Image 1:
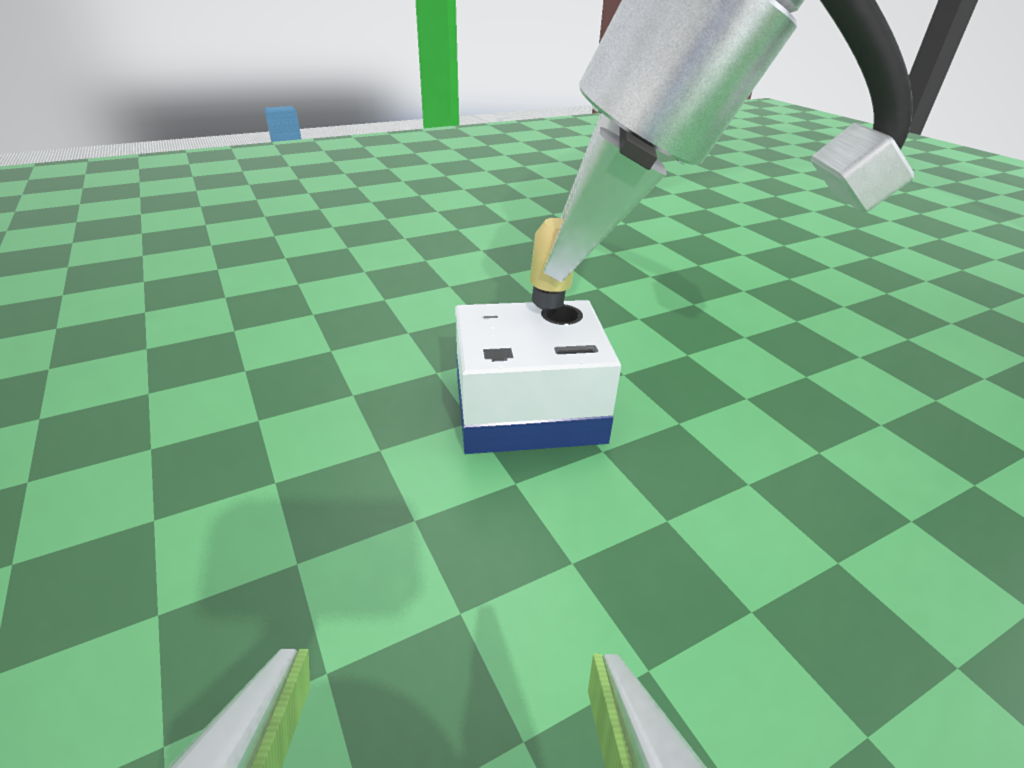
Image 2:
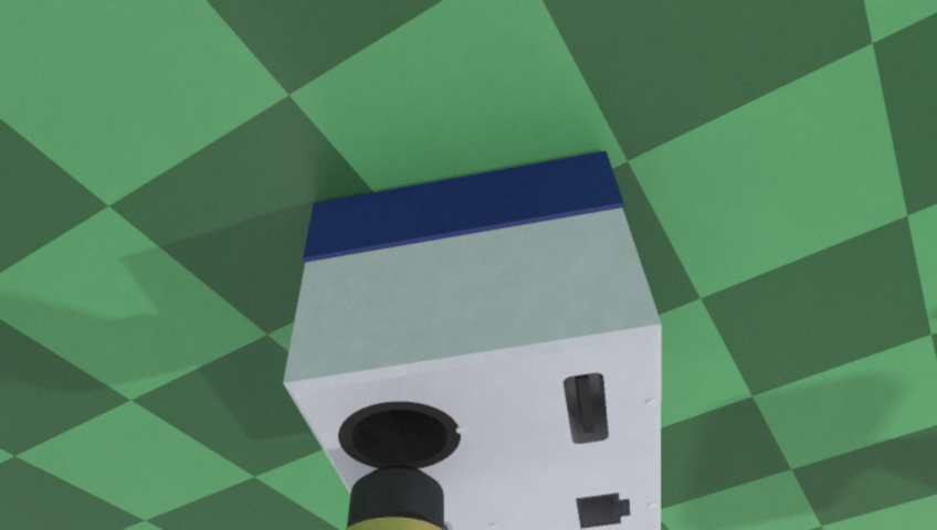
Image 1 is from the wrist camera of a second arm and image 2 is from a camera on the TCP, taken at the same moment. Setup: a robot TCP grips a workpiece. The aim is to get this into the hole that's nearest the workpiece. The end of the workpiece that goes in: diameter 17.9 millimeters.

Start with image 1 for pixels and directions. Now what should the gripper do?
Swing the workpiece's rear end 4° left, pivoting on its leading end. Shift the workpiece 8.6 mm right. Then slide it straight in.
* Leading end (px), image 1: (547, 305)
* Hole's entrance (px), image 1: (562, 314)
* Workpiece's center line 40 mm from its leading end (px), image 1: (557, 235)
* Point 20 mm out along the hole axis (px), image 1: (564, 281)
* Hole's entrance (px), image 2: (399, 437)
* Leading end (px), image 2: (398, 483)
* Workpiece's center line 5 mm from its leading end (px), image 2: (396, 506)
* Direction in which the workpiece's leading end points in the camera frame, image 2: [-0.03, -0.63, 0.78]
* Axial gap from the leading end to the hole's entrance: 4.7 mm
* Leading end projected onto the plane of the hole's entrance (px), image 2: (398, 462)
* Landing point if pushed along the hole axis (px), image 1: (546, 312)
